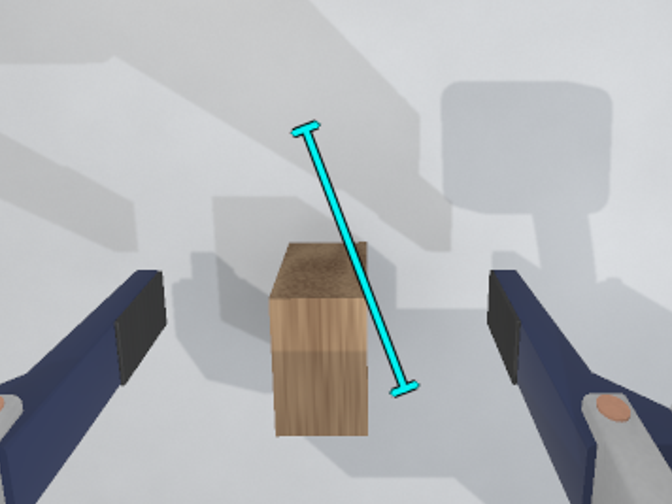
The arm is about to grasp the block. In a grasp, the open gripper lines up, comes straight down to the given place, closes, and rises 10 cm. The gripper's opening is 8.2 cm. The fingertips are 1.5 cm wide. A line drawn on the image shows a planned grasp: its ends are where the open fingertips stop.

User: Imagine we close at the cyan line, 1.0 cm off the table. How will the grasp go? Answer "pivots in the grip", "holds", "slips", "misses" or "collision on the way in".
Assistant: slips
